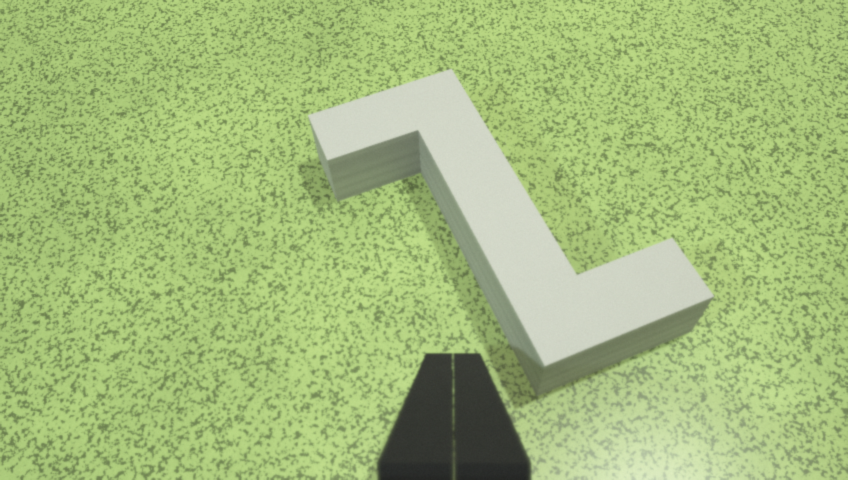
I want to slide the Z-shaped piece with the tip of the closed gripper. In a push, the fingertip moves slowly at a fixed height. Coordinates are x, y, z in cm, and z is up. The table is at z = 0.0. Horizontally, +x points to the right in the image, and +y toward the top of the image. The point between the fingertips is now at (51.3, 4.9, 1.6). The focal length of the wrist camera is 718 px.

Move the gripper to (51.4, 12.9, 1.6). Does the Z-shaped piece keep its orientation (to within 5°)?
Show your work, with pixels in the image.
The push goes from (453, 361) to (450, 114).
In the image, it goes mostly up.
The center of mass is at (490, 218). Projected to the push's height, it's at (491, 206).
The push's line passes left of the center of mass.
Pushing up, left of the center of mass, turns it clockwise.
Answer: No
